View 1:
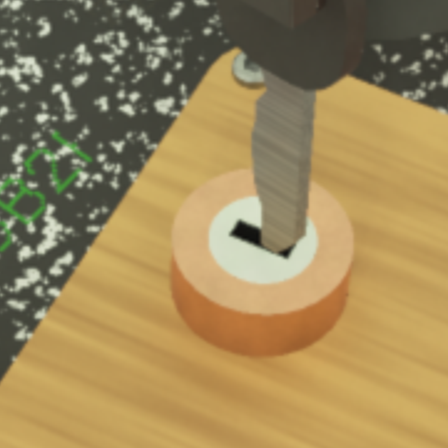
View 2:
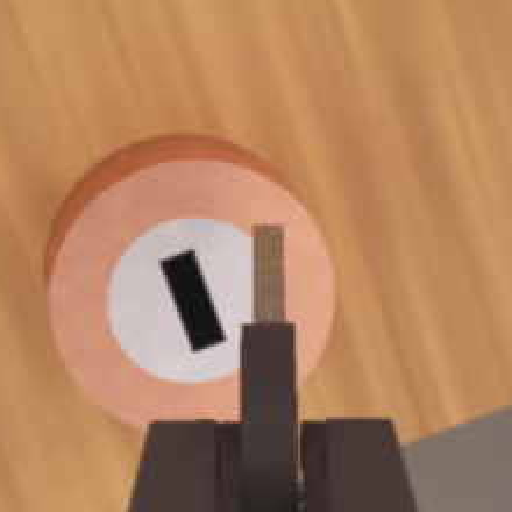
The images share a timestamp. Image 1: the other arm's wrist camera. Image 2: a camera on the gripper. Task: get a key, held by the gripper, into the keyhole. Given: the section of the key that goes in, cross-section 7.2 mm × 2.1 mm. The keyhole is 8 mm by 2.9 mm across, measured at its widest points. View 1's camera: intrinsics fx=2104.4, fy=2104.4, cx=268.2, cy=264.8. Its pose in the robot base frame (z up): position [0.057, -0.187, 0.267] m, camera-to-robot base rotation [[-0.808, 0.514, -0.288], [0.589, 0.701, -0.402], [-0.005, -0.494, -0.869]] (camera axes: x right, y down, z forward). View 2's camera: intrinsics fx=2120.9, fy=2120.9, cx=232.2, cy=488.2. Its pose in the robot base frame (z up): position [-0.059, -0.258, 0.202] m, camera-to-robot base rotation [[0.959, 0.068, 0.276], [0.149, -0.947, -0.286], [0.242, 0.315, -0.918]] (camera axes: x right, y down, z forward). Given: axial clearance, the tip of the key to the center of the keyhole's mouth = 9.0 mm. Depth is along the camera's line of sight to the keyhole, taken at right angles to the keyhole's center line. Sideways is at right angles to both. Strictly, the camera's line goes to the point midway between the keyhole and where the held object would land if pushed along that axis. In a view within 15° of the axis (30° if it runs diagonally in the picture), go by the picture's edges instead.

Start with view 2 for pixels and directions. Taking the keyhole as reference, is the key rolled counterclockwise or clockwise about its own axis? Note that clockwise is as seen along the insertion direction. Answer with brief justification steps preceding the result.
Across its tip, its midline runs from (254, 255) to (283, 254)
Matched to the keyhole, that would run from (255, 259) to (283, 250)
So it's rolled about 17° clockwise
Answer: Clockwise
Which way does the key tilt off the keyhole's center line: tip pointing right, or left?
Right
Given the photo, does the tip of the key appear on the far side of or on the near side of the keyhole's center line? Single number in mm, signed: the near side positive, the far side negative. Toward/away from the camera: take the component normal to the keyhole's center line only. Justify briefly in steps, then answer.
View 2: tip at (269, 254), keyhole at (193, 301)
View 1: tip at (275, 244), keyhole at (262, 239)
Let g be the gap along the axis, d the offset away from view 2's camera, and s the offset to the right in view 2
s ≈ 6.6 mm
In view 2 it looks -1.2 mm out along the axis: 0.3 g + 0.95 d - 0.06 s = -1.2
In view 1 it looks -0.5 mm out along the axis: 0.6 g + 0.24 d - 0.76 s = -0.5
Solving: g = 9.0 mm, d = -3.7 mm
Answer: 3.7
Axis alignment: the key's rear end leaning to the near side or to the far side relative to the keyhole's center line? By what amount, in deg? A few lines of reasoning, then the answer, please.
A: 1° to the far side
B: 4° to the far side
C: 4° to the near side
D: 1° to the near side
Tip at (269, 254)
30 mm back along its center line: (271, 453)
If it were straight, that would be at (340, 385)
The difference has a component of 36.3 px to the far side
At about 15.53 px/mm, that's 36.3 / 15.53 = 2.3 mm
Its rear end leans asin(2.3 / 30) = 4° that way, so its tip points to the near side
Answer: B
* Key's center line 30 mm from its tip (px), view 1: (287, 34)
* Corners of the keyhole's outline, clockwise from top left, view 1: (238, 218), (297, 243), (287, 260), (228, 235)
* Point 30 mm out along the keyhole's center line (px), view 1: (275, 75)
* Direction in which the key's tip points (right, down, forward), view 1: [-0.04, 0.74, 0.68]
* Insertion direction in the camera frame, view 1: [-0.05, 0.59, 0.81]
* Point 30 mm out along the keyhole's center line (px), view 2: (243, 432)
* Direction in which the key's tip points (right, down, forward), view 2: [0.01, -0.49, 0.87]
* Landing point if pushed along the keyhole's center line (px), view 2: (252, 224)
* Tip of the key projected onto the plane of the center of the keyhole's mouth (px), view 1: (271, 289)
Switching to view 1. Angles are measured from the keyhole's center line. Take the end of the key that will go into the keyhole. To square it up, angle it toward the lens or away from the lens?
Away from the lens
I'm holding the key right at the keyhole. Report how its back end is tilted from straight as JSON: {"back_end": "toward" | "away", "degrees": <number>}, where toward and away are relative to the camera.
{"back_end": "away", "degrees": 11}
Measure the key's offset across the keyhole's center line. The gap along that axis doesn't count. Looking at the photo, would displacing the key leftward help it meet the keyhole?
Yes
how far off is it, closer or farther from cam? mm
closer, 7.4 mm
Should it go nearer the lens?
No
